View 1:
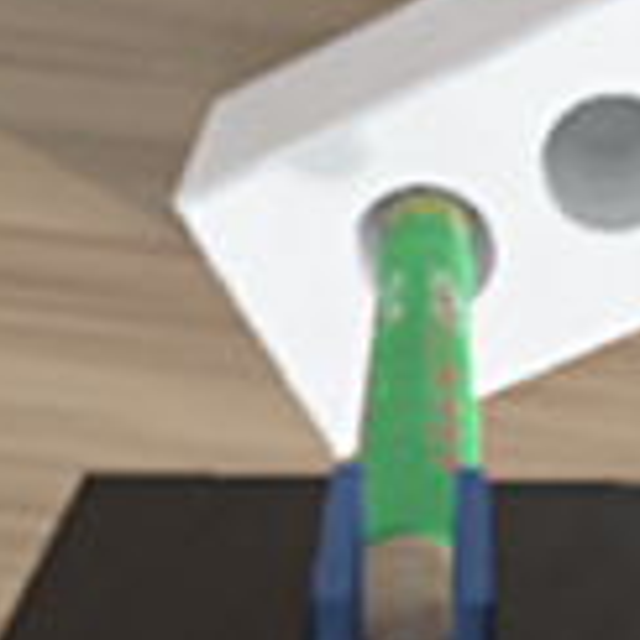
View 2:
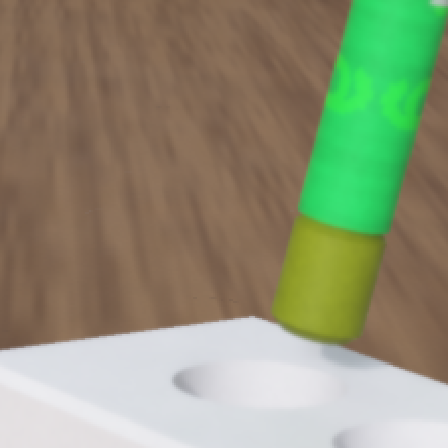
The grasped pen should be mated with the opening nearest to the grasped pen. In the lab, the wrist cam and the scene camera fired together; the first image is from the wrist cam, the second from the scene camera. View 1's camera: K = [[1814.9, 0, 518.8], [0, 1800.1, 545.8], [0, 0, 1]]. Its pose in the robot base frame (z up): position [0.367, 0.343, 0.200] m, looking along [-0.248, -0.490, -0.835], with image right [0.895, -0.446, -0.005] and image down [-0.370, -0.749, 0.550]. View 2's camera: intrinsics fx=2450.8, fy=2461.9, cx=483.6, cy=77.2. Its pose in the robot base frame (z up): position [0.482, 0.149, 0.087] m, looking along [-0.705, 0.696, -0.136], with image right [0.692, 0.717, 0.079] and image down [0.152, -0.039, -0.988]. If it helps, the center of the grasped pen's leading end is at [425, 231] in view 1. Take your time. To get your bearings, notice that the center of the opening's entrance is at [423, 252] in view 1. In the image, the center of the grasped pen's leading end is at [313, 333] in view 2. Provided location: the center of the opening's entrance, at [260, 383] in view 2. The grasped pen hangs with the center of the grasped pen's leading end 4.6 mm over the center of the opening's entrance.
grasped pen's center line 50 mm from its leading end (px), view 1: [418, 389]
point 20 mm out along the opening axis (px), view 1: [413, 342]
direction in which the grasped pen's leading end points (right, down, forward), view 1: [-0.04, -0.39, 0.92]
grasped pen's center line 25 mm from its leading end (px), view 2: [388, 52]
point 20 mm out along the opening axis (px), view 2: [276, 153]
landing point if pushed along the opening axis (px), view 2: [309, 385]
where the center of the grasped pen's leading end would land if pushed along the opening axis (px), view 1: [427, 213]
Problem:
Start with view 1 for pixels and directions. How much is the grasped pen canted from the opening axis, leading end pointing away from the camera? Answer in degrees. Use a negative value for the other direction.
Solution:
11
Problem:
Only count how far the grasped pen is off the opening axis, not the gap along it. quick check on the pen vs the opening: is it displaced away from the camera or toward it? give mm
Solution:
toward the camera, 4.3 mm
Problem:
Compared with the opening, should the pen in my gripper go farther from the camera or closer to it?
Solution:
It should go farther from the camera.
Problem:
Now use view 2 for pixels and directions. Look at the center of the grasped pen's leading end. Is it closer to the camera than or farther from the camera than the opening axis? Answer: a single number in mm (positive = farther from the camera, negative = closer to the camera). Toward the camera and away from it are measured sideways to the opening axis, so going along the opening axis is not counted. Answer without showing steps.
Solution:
0.6
